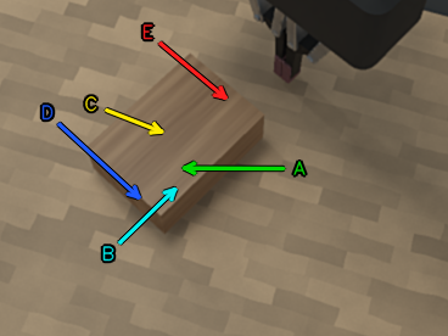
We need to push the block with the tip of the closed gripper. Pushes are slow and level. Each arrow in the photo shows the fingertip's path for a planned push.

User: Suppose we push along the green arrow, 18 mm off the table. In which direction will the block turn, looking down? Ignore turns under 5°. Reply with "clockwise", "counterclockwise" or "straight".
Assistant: clockwise
